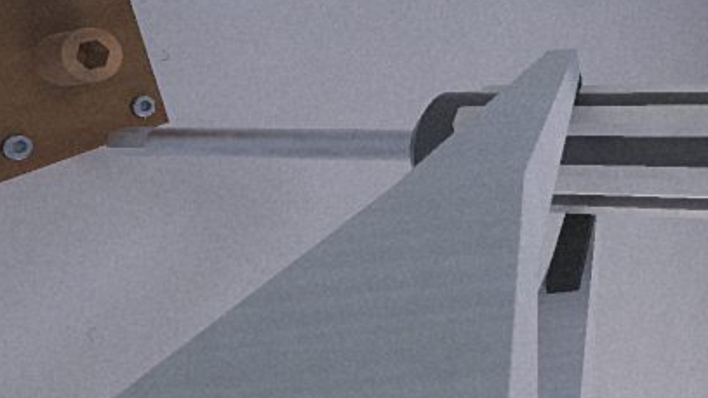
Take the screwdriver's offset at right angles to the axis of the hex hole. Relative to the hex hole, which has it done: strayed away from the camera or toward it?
away

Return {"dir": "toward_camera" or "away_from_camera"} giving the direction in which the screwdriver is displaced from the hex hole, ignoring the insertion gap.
{"dir": "away_from_camera"}

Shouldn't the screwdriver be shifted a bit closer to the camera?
Yes

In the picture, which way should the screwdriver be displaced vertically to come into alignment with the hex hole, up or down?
Up

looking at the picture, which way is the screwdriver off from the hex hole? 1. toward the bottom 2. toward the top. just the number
1

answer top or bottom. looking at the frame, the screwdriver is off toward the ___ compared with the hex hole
bottom

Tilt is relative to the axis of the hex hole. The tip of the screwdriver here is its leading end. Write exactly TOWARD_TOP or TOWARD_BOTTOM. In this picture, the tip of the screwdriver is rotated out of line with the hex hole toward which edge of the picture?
TOWARD_TOP

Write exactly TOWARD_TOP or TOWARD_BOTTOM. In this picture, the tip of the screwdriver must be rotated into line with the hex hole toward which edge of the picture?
TOWARD_BOTTOM

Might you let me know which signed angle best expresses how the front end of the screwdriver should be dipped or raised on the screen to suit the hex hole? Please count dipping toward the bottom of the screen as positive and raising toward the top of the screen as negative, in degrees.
+6°

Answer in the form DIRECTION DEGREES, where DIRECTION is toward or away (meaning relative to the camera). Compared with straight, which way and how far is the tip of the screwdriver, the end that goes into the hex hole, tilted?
toward 2
